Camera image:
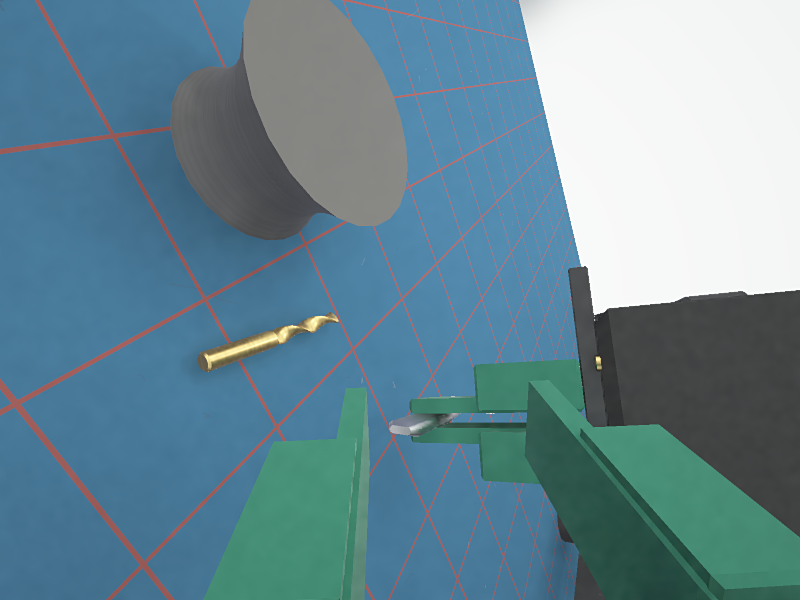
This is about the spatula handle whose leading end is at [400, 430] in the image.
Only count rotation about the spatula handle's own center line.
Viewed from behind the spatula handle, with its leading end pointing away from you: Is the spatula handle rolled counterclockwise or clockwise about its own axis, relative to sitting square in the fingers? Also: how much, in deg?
7 degrees counterclockwise
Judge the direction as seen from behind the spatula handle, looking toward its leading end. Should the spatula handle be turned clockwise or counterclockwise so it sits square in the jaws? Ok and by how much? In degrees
7 degrees clockwise
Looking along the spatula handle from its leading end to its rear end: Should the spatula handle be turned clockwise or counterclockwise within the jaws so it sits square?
Counterclockwise
